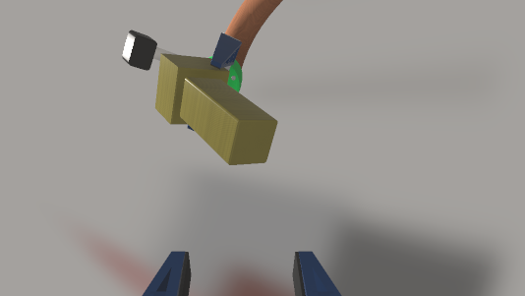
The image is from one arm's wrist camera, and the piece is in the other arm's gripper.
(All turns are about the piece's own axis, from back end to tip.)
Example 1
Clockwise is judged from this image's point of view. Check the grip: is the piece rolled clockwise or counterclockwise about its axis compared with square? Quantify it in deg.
12° counterclockwise
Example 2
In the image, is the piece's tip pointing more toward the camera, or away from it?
Toward
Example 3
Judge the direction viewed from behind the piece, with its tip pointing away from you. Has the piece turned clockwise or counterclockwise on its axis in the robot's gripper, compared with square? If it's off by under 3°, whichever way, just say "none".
Clockwise
